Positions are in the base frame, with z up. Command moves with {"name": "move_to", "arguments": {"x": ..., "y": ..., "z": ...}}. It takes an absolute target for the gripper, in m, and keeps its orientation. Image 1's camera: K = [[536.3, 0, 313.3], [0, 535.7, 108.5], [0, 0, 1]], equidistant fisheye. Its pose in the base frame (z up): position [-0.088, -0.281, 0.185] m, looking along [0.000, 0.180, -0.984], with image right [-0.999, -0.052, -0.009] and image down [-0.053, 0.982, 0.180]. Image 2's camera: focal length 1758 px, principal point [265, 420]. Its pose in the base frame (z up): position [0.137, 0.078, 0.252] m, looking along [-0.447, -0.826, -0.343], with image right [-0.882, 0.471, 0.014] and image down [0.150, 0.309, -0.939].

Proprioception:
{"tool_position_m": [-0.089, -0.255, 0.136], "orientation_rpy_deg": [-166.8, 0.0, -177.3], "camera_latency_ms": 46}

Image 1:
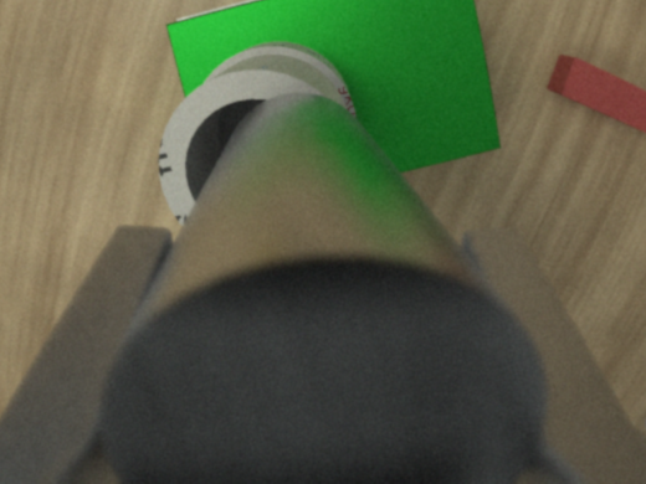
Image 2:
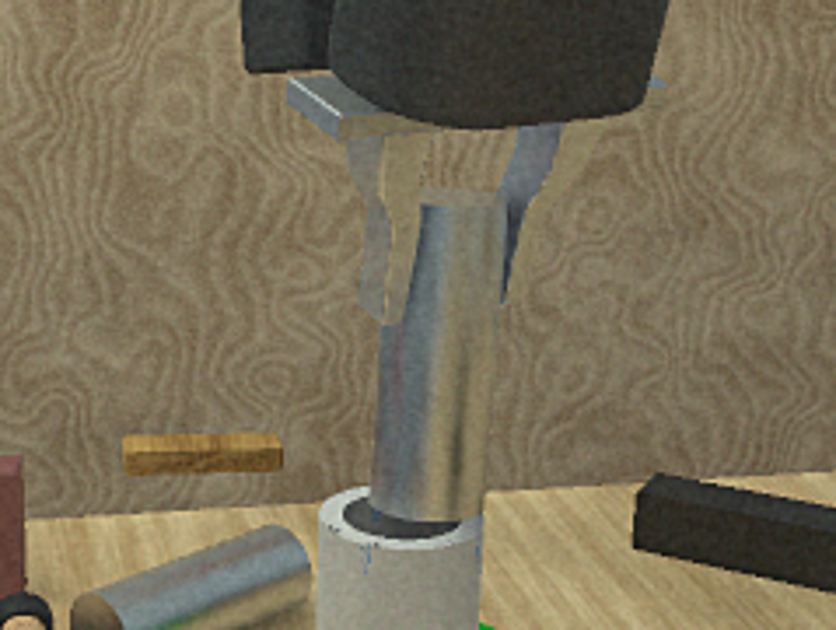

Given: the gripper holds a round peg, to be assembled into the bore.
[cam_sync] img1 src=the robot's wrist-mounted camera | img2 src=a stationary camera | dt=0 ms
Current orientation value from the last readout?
[-166.8, 0.0, -177.3]
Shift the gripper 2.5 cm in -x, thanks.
{"name": "move_to", "arguments": {"x": -0.114, "y": -0.255, "z": 0.136}}
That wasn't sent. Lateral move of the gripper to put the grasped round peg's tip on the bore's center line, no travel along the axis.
{"name": "move_to", "arguments": {"x": -0.081, "y": -0.253, "z": 0.136}}
